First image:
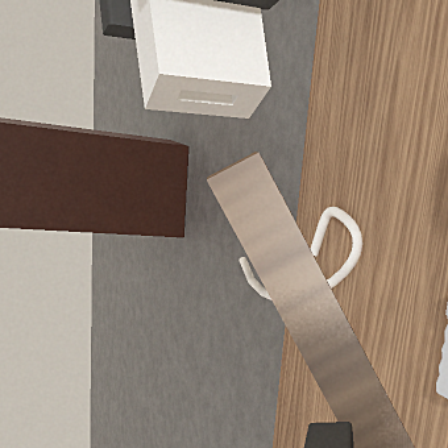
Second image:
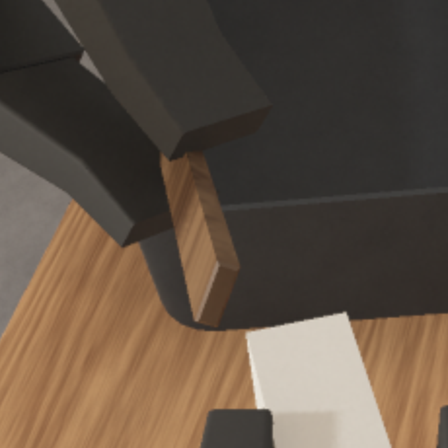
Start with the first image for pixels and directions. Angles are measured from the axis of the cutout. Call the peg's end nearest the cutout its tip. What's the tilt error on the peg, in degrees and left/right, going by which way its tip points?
21° left

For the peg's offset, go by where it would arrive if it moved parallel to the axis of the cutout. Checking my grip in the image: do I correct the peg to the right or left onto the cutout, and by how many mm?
Left, 2.5 mm

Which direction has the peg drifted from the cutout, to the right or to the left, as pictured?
It has drifted to the right.

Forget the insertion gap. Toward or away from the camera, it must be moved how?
Away from the camera

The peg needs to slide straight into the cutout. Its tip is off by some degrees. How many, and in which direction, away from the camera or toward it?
8 degrees, toward the camera.

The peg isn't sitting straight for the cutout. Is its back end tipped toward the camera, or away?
Away

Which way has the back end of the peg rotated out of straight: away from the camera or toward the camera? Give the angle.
Away from the camera, 8°
